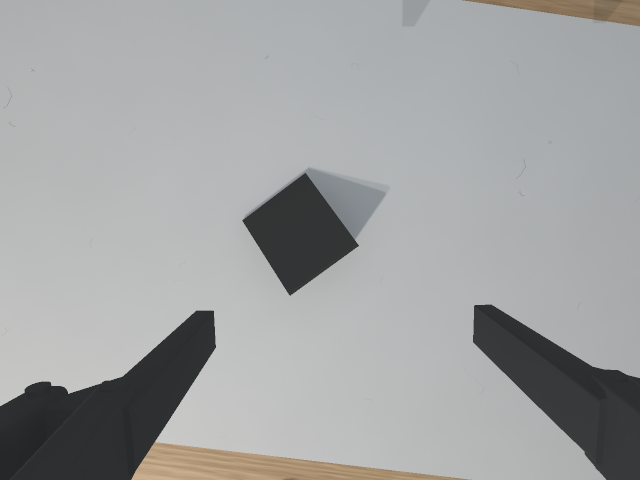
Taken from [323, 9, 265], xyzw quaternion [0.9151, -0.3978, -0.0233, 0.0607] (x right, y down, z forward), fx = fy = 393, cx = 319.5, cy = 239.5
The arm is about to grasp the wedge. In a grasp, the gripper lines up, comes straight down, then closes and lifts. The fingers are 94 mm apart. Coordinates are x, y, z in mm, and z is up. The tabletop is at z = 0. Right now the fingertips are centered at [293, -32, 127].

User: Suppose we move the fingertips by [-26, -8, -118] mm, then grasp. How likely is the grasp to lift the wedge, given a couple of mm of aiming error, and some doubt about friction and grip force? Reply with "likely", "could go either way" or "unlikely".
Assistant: unlikely

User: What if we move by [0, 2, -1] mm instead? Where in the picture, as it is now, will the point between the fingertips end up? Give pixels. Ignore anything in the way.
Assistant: [341, 323]
